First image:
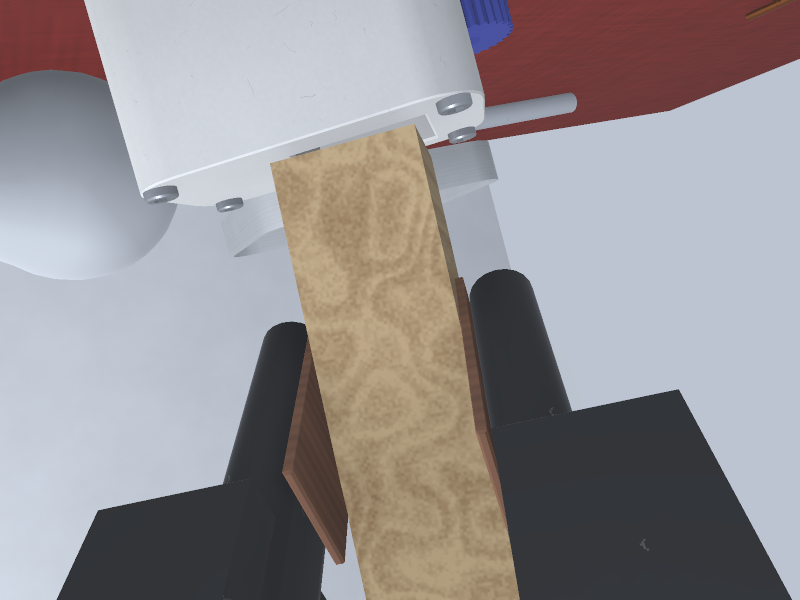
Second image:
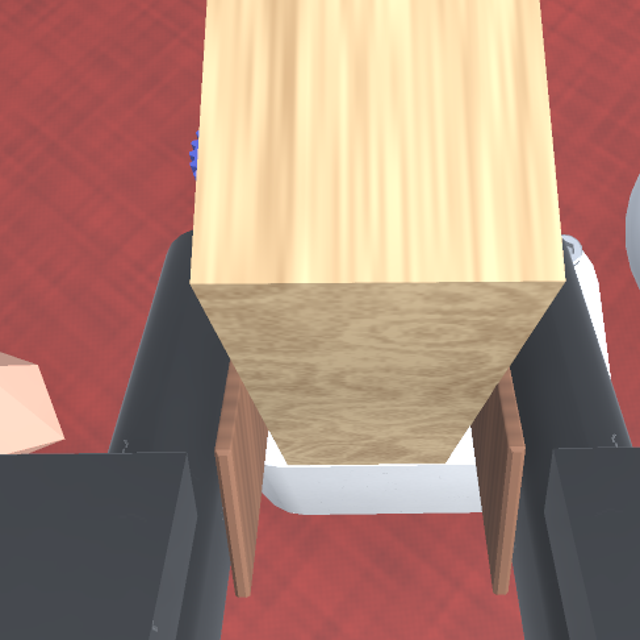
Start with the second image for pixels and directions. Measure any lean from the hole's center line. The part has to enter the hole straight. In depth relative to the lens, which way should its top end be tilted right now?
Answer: Away from the lens
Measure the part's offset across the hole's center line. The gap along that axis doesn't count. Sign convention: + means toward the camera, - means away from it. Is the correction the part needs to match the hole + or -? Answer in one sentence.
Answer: The correction is -.
